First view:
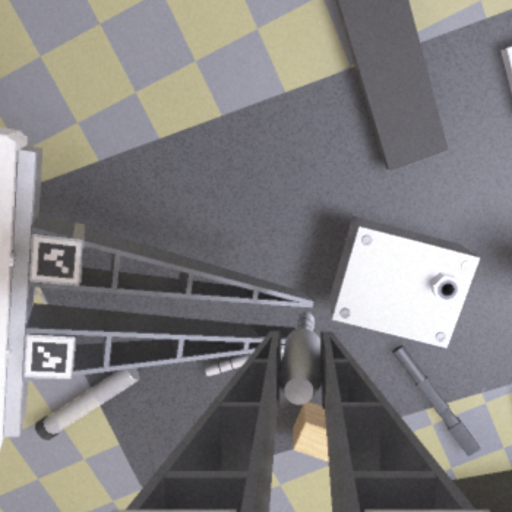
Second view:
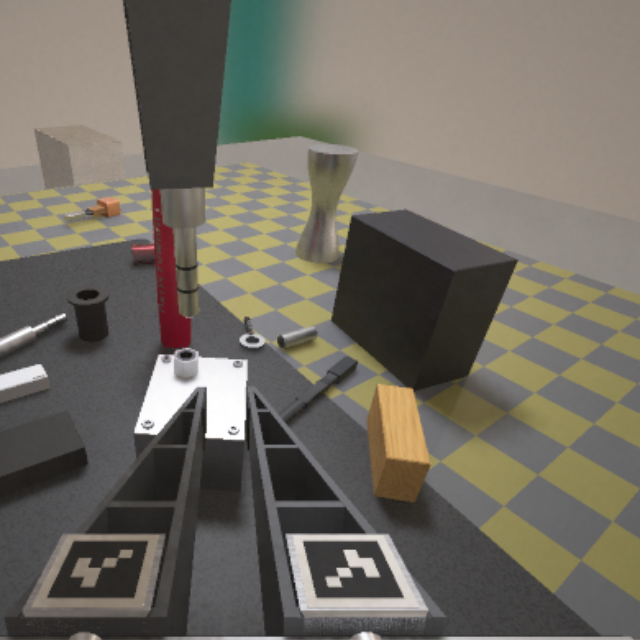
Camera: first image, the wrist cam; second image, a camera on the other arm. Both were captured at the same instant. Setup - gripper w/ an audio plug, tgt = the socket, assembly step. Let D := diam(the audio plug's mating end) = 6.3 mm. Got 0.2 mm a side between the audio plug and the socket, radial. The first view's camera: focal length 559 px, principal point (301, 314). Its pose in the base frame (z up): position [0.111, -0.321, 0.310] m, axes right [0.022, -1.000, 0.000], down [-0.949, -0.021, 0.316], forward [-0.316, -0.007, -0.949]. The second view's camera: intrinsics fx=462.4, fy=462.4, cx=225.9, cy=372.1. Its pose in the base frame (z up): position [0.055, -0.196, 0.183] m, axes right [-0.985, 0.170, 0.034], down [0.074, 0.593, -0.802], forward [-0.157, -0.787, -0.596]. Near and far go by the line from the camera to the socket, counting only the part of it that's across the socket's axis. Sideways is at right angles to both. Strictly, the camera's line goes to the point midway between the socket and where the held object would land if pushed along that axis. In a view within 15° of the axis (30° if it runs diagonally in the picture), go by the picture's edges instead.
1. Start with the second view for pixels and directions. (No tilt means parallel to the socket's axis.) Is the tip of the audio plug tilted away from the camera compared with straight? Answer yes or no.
yes
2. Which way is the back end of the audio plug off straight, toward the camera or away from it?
Toward the camera, by 2°.
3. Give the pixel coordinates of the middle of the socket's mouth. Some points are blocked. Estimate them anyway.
(186, 355)
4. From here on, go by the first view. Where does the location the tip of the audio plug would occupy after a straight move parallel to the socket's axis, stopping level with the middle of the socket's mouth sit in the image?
(304, 276)
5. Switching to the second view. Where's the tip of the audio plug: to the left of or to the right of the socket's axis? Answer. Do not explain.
Right
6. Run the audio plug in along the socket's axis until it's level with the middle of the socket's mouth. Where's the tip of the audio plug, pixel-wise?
(191, 455)
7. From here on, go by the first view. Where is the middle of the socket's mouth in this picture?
(447, 289)
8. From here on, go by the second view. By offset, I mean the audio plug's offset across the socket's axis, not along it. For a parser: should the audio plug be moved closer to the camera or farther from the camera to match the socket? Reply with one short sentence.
It should be moved farther from the camera.
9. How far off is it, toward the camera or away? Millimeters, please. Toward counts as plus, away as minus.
+70.7 mm
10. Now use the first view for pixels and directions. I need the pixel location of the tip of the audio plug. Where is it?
(305, 319)
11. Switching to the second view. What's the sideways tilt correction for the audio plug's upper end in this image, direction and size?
Right, 2°
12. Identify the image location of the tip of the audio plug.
(189, 313)
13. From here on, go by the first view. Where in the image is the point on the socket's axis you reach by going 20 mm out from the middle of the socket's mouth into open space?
(458, 301)
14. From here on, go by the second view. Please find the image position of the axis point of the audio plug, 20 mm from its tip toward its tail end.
(186, 254)
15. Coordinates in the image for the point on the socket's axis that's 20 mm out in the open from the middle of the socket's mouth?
(185, 321)
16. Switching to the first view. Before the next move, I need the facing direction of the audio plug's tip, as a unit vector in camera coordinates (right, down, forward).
[0.03, -0.28, 0.96]
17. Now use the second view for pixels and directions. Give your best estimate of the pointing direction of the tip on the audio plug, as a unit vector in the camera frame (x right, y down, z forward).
[0.00, 0.78, 0.63]
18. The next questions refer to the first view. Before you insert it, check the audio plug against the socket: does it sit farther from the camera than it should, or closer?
Closer
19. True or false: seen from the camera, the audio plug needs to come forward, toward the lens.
False
